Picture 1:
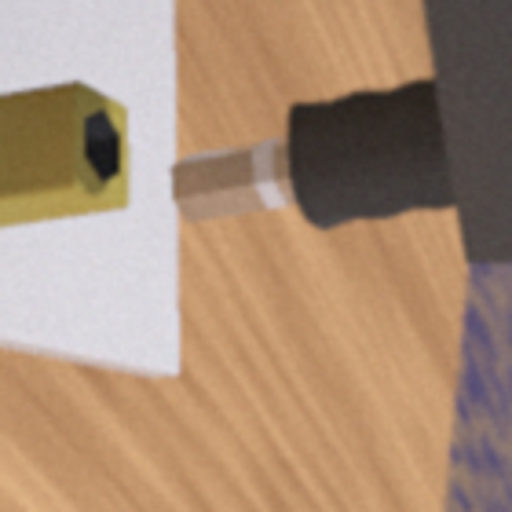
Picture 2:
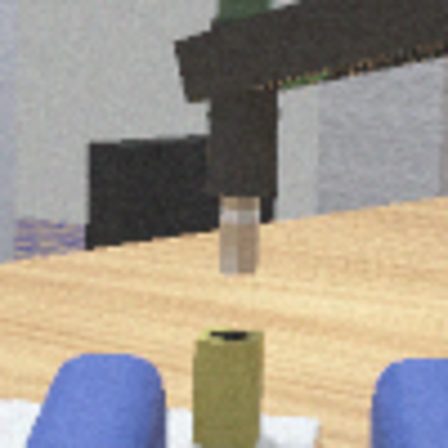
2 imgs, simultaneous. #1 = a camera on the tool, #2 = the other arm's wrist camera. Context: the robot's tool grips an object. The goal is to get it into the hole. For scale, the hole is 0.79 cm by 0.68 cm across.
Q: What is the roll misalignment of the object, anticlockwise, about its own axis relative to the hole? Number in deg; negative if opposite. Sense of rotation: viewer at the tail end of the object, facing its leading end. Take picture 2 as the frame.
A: -1
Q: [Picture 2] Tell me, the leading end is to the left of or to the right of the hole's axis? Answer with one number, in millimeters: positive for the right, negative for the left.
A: 1
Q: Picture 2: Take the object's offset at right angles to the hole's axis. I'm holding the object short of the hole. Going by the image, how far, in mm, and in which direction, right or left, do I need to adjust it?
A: 1 mm, left
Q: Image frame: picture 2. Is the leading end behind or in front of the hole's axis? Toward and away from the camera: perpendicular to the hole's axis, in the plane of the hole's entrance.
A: behind
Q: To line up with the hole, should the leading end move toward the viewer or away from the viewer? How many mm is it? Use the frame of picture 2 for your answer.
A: 6 mm toward
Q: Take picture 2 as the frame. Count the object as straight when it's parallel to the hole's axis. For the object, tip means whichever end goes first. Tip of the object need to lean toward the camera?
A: Yes
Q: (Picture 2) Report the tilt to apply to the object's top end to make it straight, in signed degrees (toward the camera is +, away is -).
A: -2°
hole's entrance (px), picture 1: (103, 145)
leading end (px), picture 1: (185, 189)
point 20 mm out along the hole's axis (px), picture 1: (292, 115)
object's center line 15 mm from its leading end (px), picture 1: (331, 162)
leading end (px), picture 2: (239, 272)
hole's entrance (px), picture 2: (230, 335)
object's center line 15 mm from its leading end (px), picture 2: (241, 178)
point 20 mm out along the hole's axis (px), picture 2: (234, 207)
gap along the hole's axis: 9 mm
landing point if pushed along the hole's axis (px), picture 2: (237, 327)
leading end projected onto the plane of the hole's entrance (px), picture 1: (101, 202)
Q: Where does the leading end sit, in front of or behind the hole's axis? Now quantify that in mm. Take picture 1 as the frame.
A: 2 mm in front
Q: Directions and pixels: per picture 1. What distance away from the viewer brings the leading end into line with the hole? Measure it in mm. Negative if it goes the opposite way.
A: 2
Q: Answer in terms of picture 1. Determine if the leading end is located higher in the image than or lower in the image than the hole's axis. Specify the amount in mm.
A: 5 mm lower
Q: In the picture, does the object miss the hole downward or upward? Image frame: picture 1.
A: It misses downward in the picture.
